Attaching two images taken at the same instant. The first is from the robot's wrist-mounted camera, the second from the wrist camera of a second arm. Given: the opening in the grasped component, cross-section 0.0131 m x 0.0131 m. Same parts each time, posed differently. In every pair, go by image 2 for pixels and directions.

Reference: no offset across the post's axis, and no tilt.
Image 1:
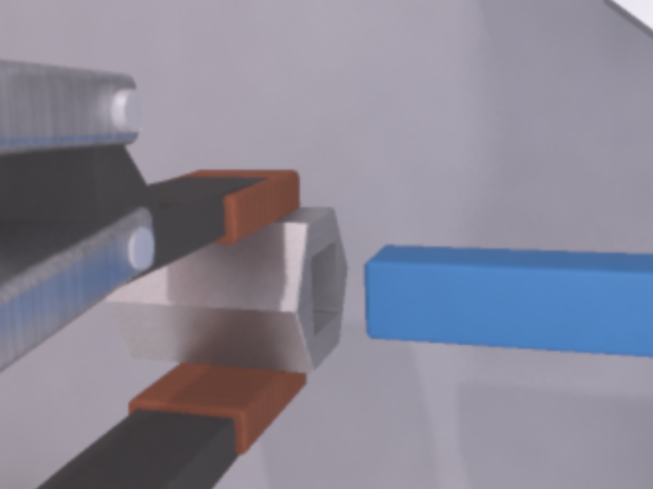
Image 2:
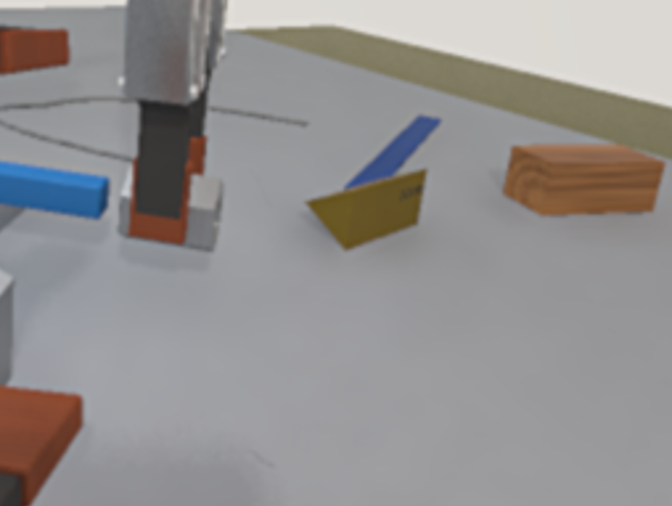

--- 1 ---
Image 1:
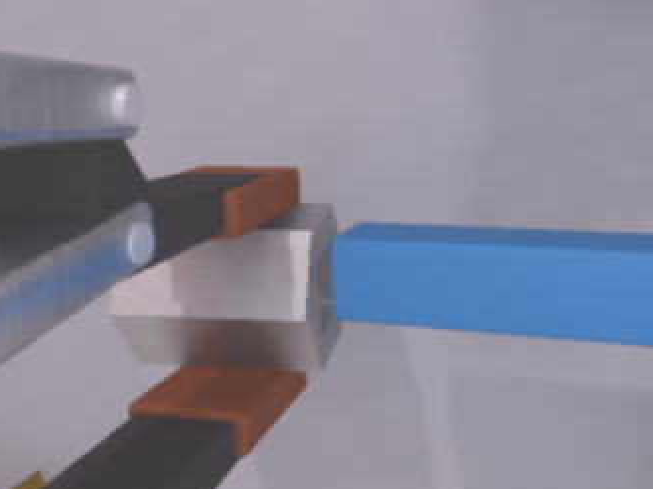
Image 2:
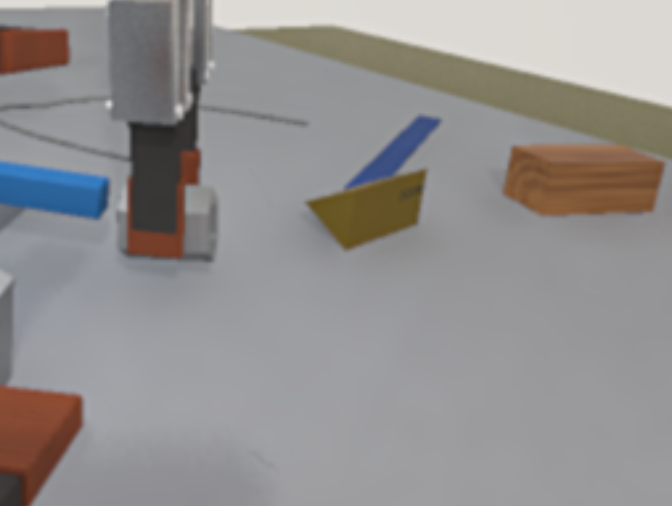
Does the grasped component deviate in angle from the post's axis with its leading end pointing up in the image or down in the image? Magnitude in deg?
down, 7 degrees

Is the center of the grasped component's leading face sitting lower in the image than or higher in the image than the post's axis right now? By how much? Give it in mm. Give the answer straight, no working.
lower, 7.0 mm

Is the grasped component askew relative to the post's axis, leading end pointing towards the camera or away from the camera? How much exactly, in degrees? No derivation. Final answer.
away, 3 degrees

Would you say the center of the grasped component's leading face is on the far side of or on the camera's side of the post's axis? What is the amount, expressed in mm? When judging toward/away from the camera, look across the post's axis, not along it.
far side, 9.5 mm

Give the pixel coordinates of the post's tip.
[105, 198]
